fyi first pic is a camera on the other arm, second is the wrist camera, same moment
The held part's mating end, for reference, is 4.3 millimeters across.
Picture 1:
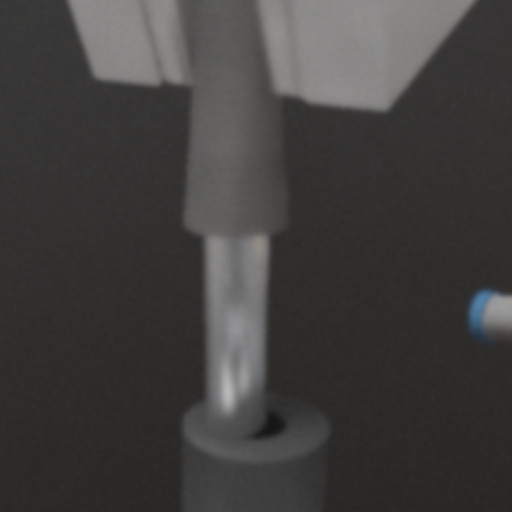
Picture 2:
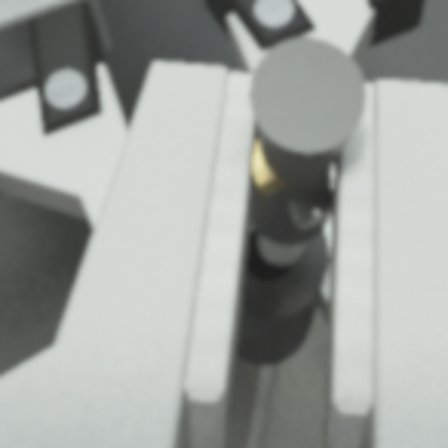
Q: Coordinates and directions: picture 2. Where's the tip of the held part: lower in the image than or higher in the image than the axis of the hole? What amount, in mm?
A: 1.0 mm higher

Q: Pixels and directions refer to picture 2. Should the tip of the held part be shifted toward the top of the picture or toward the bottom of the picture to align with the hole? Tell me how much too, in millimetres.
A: 1.0 mm down

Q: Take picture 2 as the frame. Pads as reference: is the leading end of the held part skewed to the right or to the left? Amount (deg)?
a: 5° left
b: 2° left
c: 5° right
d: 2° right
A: b

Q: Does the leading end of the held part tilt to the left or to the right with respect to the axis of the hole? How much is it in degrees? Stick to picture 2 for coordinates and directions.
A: 1° left

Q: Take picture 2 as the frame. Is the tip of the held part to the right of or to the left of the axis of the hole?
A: right

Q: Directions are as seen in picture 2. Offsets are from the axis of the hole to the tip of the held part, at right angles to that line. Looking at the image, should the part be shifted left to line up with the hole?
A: Yes
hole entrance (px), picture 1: [255, 424]
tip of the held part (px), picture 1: [235, 424]
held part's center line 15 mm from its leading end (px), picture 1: [236, 227]
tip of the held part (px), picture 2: [281, 240]
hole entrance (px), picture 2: [267, 252]
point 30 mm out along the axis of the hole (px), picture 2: [272, 163]
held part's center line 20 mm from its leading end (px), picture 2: [291, 184]
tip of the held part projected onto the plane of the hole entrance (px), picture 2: [281, 241]
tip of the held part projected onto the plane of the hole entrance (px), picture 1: [235, 426]
